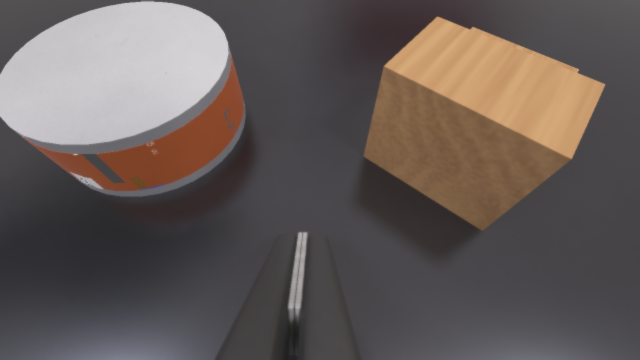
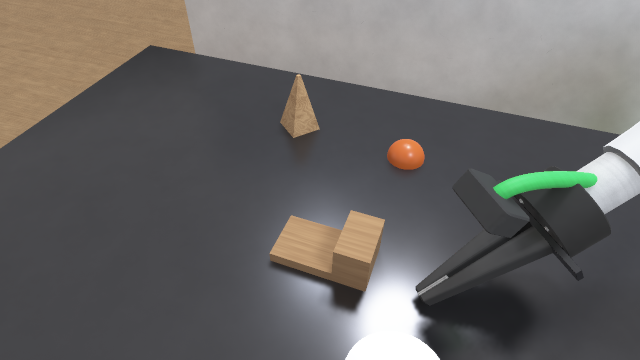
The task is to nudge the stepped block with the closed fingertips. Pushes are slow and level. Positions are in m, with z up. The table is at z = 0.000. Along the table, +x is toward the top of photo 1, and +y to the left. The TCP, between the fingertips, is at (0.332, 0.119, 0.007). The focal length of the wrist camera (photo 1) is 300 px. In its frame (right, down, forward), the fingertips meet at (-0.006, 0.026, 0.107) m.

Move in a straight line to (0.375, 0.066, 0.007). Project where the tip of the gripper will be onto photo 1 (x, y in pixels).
(427, 155)

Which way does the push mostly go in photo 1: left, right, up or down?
right

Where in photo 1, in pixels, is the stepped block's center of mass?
(472, 112)

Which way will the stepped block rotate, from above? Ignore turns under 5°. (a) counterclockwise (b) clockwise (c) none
c

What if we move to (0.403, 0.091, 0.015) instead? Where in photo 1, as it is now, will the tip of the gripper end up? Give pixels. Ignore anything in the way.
(368, 95)

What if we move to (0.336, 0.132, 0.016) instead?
(261, 231)
